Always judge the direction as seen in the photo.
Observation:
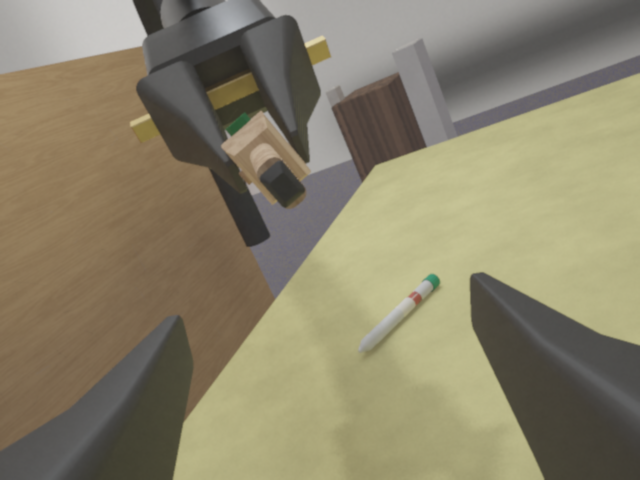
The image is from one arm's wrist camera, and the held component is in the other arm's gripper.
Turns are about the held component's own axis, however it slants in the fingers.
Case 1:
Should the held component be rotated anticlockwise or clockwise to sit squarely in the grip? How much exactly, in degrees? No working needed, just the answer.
Clockwise, 16°
